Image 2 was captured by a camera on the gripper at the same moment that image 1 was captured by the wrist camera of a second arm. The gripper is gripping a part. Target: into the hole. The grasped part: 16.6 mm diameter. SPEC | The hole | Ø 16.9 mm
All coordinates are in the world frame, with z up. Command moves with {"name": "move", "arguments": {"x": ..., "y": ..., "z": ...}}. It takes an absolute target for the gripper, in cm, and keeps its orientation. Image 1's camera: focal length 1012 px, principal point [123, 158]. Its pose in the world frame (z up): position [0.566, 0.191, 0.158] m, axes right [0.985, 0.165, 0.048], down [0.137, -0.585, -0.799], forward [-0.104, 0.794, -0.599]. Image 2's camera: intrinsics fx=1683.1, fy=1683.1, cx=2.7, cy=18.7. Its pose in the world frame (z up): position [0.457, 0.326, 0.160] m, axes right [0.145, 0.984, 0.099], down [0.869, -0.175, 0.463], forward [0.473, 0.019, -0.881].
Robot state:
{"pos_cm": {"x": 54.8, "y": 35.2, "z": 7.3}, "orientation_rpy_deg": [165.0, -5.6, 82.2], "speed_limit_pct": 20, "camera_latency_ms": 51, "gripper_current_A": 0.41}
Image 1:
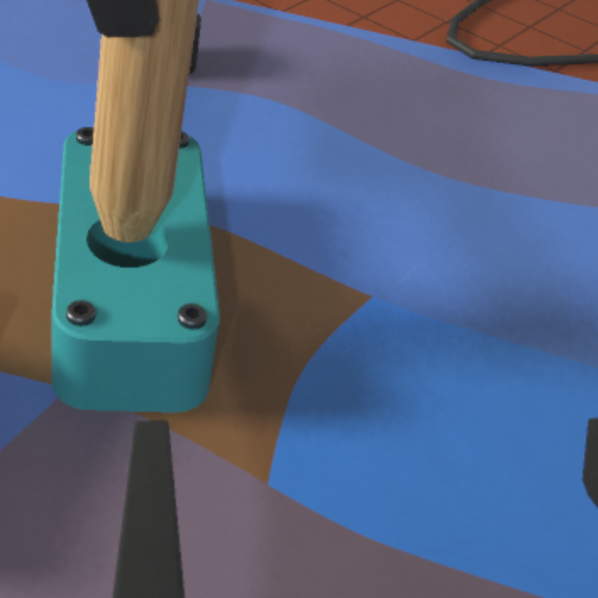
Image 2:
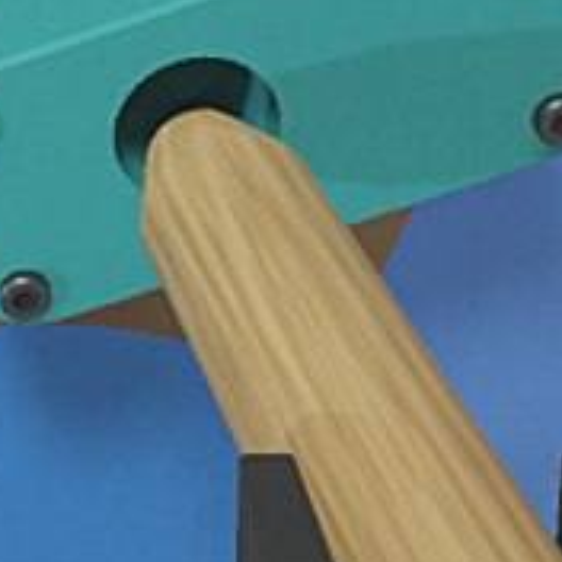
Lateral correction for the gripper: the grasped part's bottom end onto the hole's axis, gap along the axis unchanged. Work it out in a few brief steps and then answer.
Now at {"x": 54.8, "y": 35.2, "z": 7.3}
Move by {"x": 0.0, "y": 0.1, "z": 0.0}
x: 54.8 + 0.0 = 54.8
y: 35.2 + 0.1 = 35.3
z: 7.3 + 0.0 = 7.3
=> {"name": "move", "arguments": {"x": 54.8, "y": 35.3, "z": 7.3}}
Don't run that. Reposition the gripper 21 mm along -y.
{"name": "move", "arguments": {"x": 54.8, "y": 33.1, "z": 7.3}}
